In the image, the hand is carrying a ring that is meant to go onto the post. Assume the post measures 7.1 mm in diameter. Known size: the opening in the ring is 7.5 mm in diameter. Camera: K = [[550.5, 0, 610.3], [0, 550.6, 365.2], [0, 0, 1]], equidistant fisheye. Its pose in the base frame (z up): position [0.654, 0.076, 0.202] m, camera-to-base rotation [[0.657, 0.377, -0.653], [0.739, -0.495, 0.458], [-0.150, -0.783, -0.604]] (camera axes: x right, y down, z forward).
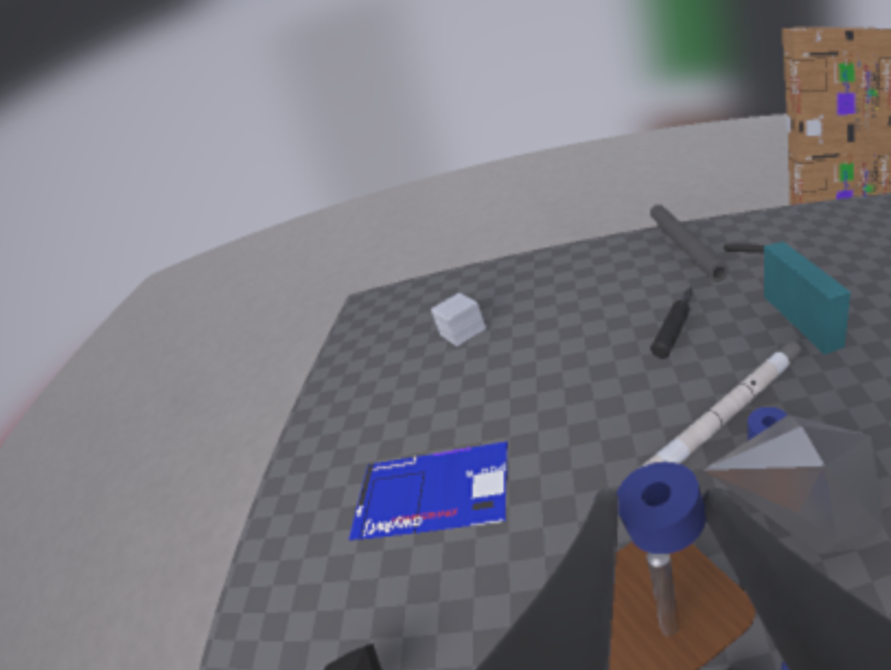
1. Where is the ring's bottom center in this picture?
[667, 520]
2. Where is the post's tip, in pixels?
[658, 553]
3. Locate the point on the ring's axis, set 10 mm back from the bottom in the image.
[657, 497]
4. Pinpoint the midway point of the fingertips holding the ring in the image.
[661, 504]
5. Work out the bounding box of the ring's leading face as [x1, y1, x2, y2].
[628, 488, 706, 554]
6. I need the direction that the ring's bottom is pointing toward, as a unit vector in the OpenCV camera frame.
[0.30, 0.76, 0.58]
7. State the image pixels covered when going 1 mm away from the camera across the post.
2.7
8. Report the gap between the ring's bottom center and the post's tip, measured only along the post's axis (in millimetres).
26 mm
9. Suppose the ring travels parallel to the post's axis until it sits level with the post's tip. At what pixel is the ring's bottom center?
[673, 570]
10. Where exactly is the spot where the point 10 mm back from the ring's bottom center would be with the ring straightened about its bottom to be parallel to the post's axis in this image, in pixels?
[663, 497]
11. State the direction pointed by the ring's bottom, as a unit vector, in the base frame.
[0.10, 0.11, -0.99]
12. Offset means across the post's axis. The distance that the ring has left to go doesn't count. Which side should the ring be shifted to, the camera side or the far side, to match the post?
The far side, 7 mm.
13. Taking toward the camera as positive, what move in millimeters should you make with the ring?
-7 mm
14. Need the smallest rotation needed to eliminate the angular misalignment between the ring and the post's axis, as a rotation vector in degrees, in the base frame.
[-6, 6, 0]
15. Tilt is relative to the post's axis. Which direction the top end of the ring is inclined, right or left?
It is inclined to the left.
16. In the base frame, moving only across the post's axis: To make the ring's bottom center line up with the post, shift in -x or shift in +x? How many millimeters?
-x, 8 mm
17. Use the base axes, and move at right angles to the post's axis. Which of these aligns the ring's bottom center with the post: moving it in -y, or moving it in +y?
+y
